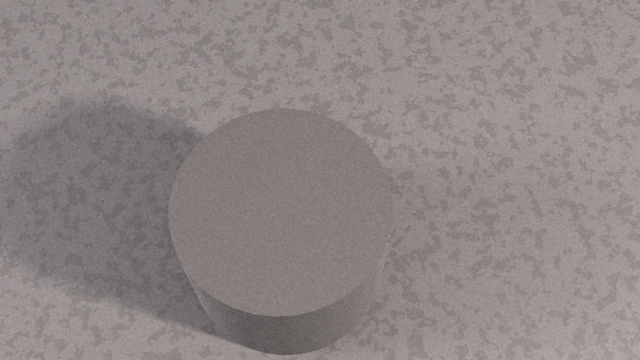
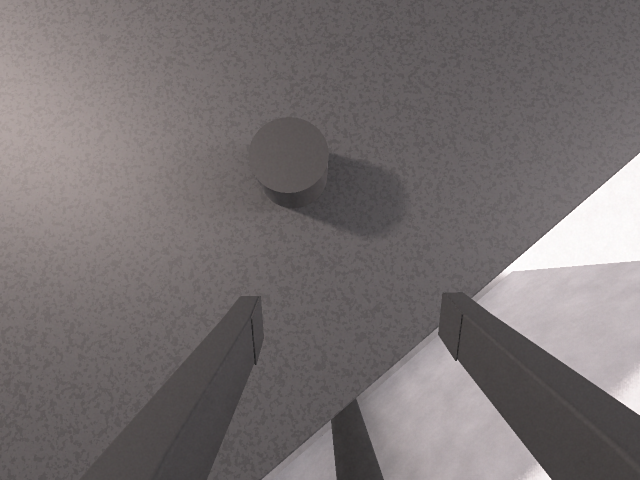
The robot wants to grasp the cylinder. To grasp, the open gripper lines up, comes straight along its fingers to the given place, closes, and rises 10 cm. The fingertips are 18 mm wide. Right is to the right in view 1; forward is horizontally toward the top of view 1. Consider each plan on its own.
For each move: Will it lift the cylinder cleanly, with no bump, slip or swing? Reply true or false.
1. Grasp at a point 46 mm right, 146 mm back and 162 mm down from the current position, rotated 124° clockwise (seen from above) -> false
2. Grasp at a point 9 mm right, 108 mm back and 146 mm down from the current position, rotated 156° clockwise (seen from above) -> false
